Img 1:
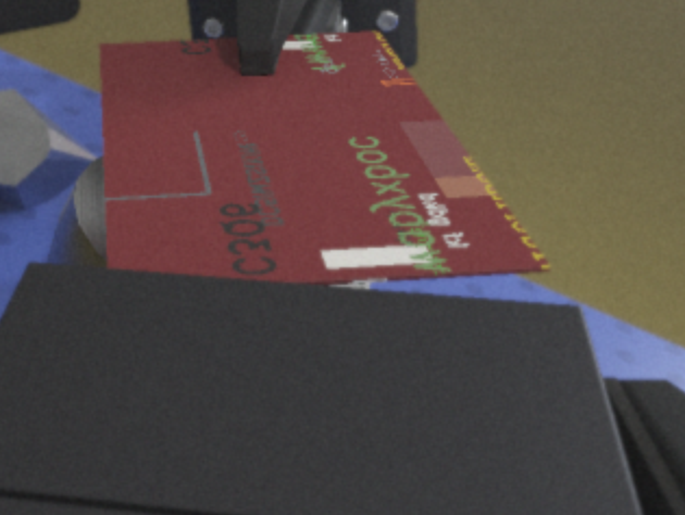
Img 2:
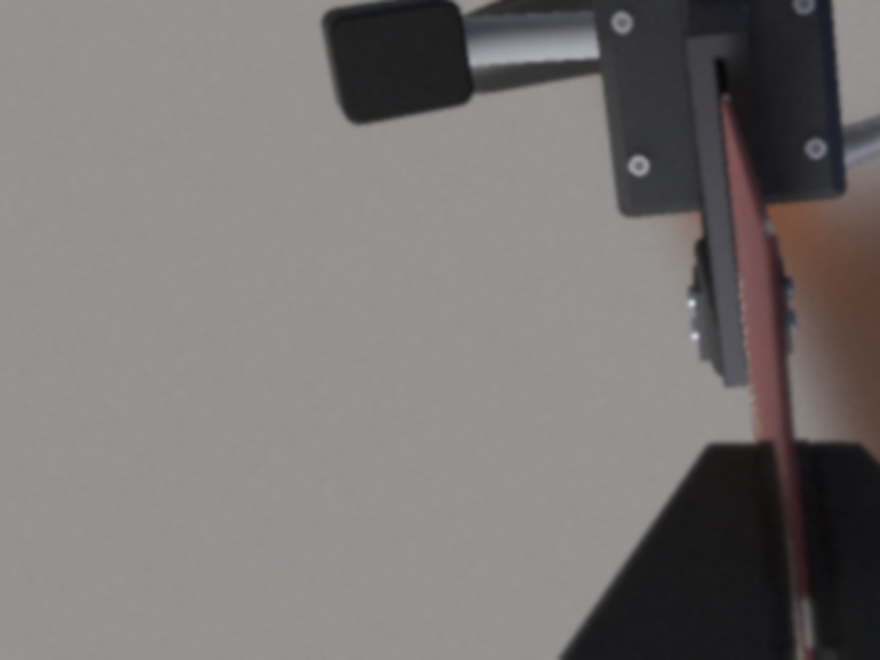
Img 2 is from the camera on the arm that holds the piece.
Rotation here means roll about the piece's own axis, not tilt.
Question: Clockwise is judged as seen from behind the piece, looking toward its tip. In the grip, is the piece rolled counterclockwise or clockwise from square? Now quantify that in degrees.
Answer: 5 degrees counterclockwise

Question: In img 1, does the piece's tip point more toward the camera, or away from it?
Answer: Toward
